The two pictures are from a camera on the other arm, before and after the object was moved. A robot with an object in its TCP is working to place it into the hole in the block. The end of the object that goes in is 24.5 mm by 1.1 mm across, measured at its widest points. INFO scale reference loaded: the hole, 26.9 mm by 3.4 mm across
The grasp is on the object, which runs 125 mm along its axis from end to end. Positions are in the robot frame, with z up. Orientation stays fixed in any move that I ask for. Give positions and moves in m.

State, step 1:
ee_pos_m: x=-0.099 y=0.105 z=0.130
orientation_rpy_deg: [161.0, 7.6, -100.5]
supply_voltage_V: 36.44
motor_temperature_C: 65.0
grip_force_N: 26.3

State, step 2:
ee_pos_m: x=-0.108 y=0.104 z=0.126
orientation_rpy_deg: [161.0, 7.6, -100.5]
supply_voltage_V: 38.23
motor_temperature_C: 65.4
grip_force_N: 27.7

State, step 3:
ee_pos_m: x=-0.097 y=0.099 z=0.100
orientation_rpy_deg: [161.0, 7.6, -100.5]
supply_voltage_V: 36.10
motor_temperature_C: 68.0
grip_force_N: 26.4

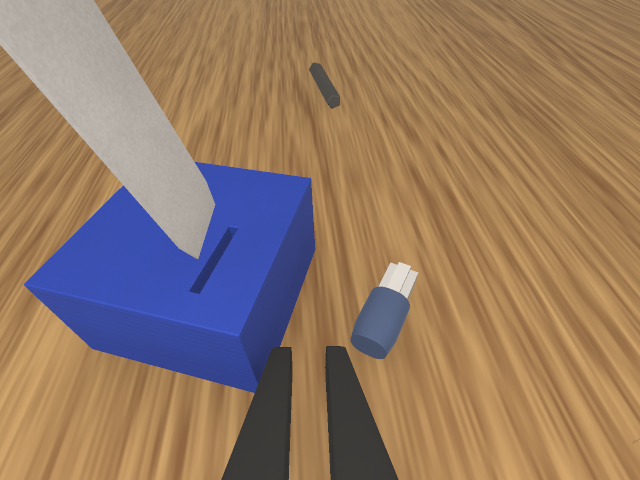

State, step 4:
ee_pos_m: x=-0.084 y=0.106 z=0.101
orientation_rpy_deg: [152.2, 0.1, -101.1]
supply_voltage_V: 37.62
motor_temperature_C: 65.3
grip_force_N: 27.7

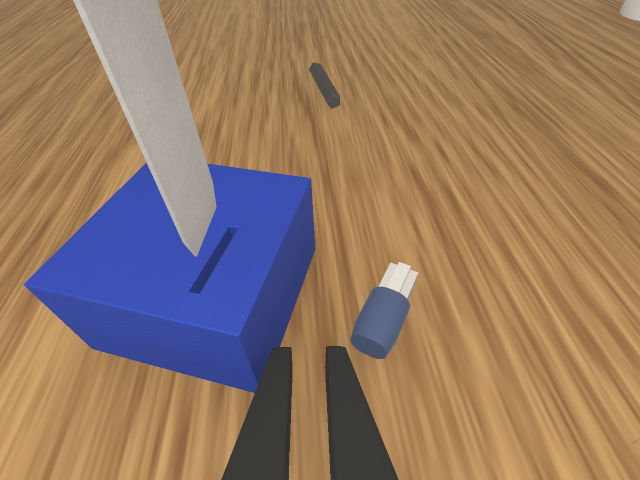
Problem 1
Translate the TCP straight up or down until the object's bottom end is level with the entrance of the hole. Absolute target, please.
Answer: x=-0.084 y=0.106 z=0.092
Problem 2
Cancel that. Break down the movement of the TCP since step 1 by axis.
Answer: x=0.015 y=0.001 z=-0.029
